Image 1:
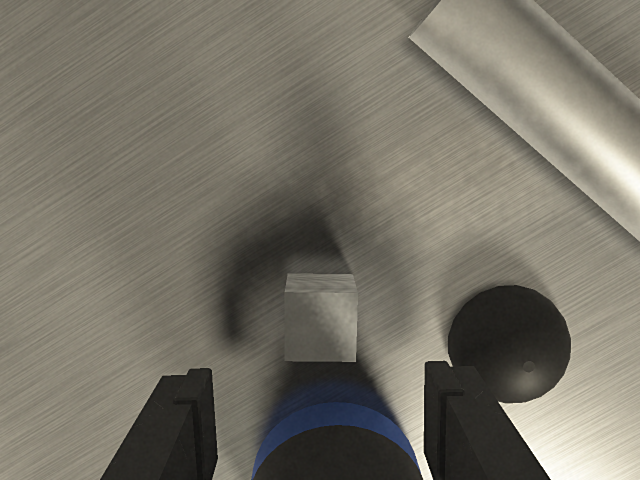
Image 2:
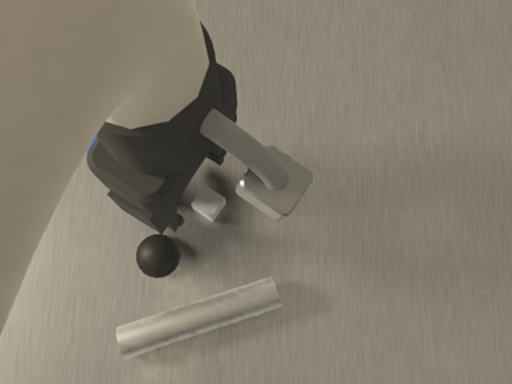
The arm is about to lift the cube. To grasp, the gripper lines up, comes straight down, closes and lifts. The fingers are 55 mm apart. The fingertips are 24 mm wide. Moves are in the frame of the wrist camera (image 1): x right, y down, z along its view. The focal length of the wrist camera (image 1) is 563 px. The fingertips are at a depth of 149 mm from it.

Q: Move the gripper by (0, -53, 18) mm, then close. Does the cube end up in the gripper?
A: No.

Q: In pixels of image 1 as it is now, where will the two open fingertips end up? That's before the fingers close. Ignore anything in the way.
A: (225, 218) and (410, 212)

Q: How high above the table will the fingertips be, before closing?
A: 9 mm
